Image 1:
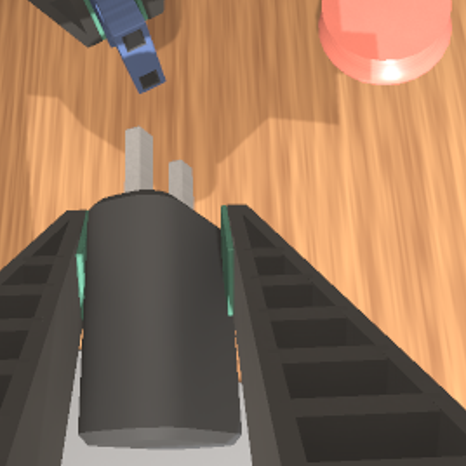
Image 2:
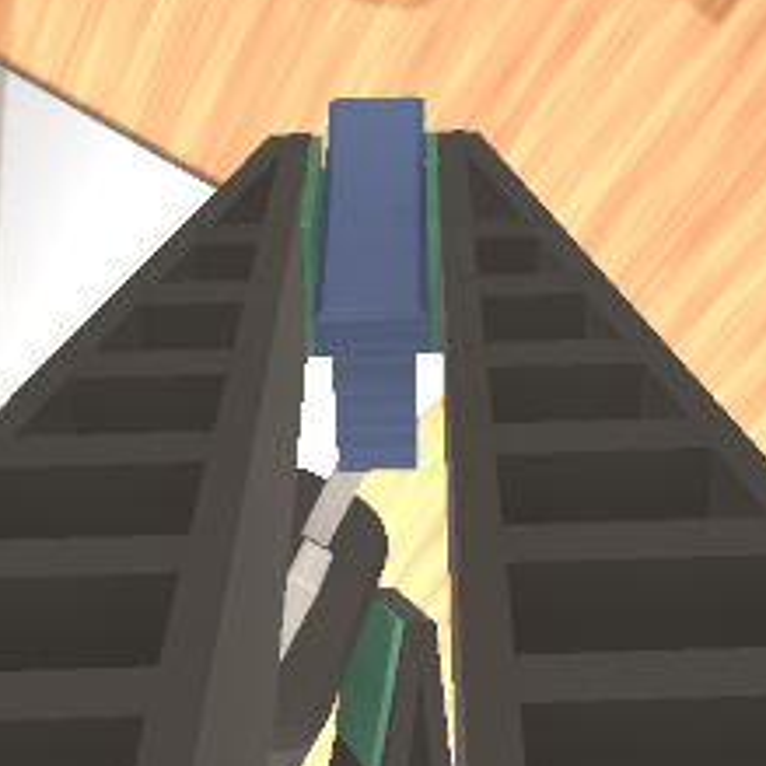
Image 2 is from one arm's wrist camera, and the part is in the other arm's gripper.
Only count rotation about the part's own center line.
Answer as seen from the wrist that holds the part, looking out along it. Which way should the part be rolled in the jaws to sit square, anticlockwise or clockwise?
Clockwise
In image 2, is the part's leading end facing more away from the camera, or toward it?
Toward
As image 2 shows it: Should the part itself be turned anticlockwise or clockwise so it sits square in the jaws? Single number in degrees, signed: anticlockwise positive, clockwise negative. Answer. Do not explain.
26.2
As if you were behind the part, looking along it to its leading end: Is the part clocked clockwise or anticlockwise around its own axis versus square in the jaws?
Anticlockwise
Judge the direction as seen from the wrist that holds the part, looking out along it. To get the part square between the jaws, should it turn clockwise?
Yes
